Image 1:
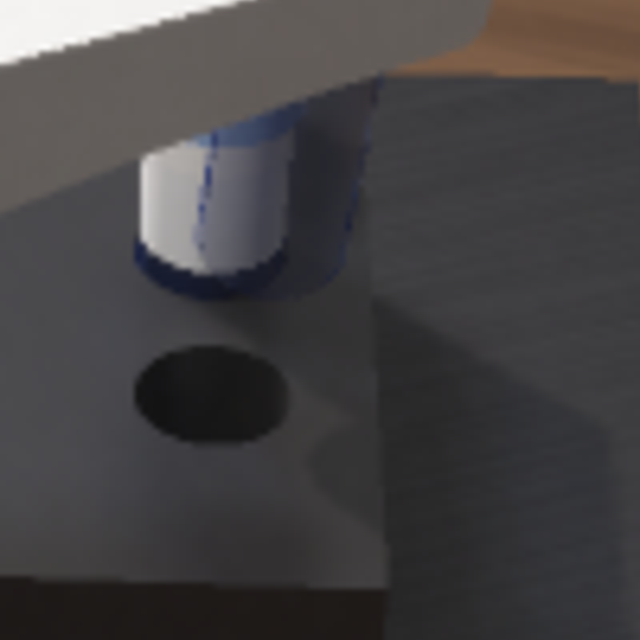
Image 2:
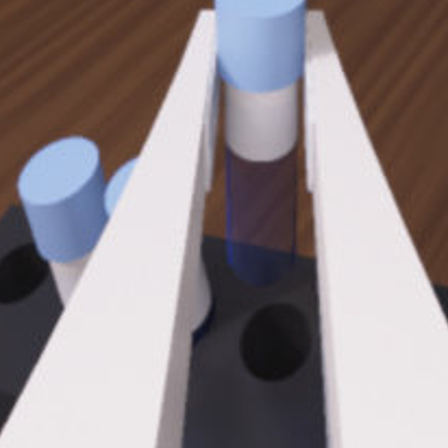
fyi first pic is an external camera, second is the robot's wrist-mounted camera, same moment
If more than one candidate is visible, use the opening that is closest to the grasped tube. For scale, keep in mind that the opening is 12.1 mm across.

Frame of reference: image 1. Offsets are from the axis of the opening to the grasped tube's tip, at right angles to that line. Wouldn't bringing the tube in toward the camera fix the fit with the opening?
Yes
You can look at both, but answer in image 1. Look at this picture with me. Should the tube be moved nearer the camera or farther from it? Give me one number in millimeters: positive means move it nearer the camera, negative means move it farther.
+1 mm
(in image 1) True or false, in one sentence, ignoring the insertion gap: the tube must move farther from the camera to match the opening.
False, it must not move farther from the camera.
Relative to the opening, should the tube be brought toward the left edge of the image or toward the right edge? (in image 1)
It should be brought toward the left edge.
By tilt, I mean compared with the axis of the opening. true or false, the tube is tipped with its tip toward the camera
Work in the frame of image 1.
false
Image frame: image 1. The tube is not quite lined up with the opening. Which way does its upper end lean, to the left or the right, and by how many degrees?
To the right, 4.5°
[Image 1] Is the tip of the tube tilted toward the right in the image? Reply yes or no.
no
